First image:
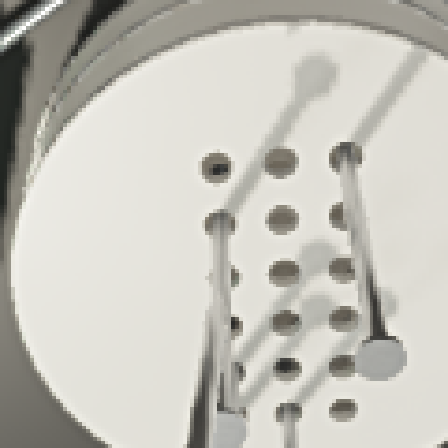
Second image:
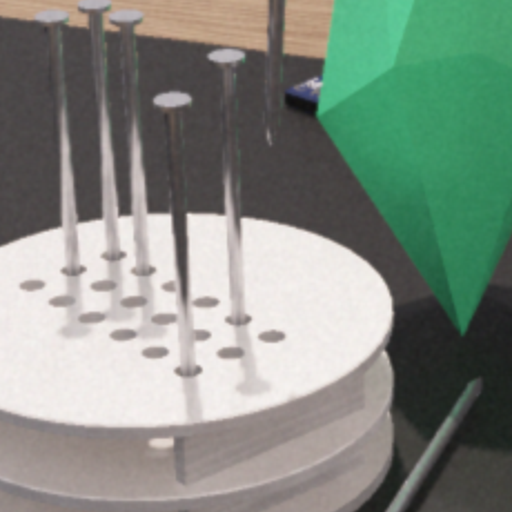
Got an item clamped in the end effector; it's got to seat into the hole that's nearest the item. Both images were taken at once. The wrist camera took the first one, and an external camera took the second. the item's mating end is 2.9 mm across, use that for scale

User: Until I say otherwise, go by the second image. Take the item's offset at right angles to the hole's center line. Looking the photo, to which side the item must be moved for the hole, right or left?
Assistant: Left
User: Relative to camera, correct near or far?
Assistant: Far
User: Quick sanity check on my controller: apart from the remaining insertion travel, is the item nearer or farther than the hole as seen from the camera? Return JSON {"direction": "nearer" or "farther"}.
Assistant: {"direction": "nearer"}
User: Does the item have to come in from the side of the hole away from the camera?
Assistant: No
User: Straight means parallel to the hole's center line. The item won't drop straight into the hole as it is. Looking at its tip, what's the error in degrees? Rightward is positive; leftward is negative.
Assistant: -4°
